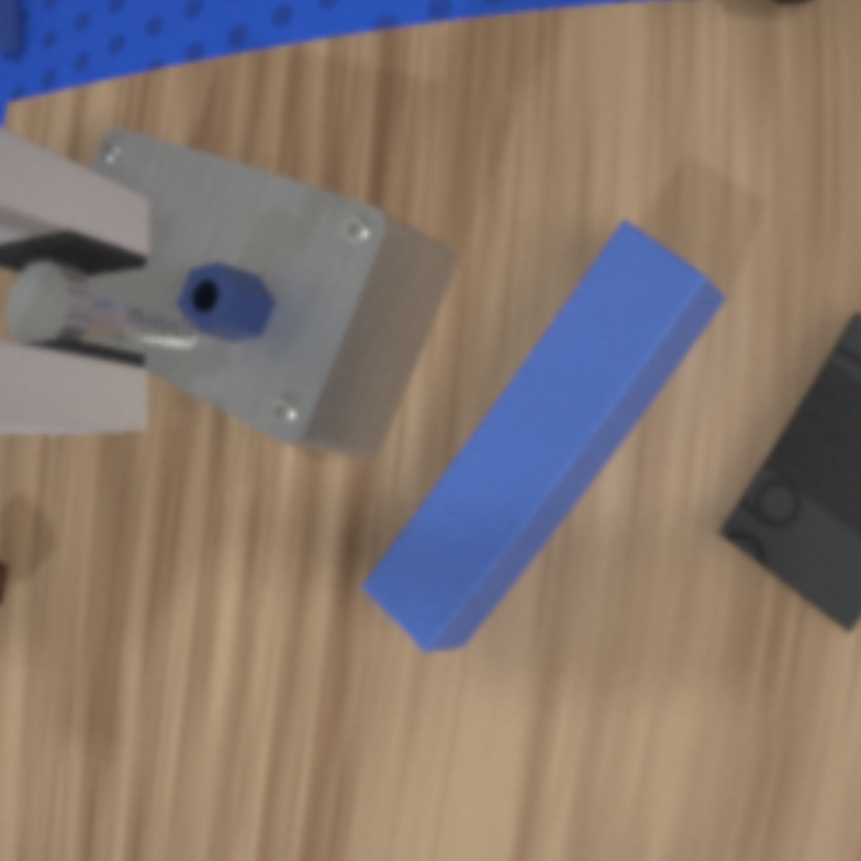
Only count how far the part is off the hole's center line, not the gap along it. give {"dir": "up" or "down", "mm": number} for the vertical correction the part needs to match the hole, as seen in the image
{"dir": "up", "mm": 7.8}
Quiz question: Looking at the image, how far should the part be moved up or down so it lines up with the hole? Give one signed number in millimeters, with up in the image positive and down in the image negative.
+7.8 mm
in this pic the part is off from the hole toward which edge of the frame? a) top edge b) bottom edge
b
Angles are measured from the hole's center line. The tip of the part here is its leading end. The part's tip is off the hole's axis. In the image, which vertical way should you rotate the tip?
Down
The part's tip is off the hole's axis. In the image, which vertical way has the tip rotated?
Up
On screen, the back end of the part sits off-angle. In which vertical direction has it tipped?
Down
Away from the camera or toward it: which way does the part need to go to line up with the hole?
away
